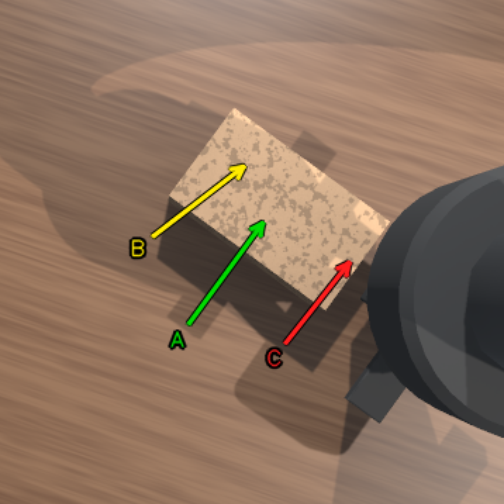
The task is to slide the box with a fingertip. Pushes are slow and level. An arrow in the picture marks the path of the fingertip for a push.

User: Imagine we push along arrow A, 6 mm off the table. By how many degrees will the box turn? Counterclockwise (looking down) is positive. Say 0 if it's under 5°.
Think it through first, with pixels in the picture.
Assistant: The push goes from (189, 323) to (262, 223).
In the picture, it goes mostly up.
The center of mass is at (275, 211).
The push's line passes through the center of mass.
Pushing up, through the center of mass, slides it with almost no turn.
Answer: 0
